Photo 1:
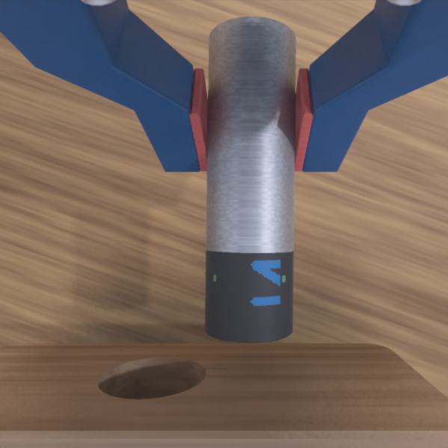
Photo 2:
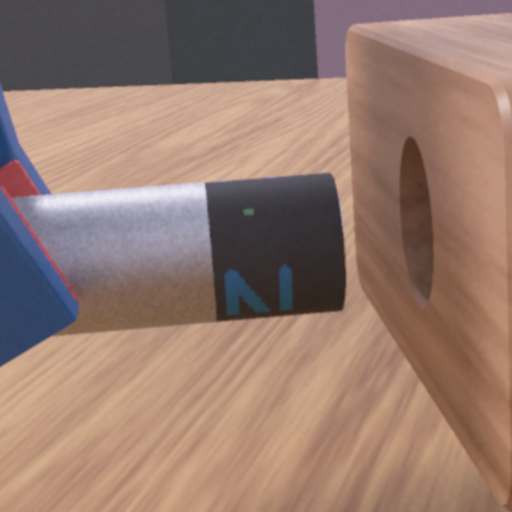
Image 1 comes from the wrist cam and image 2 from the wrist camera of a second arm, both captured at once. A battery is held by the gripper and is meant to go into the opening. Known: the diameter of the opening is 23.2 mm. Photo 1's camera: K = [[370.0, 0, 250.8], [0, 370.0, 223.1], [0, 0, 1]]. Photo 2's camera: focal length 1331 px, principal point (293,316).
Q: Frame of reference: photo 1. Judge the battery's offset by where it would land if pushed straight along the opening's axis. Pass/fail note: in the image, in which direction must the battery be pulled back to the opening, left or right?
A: Left
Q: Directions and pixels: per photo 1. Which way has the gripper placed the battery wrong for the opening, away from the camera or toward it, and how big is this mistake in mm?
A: Away from the camera, 4 mm.
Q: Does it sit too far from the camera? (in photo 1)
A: Yes.
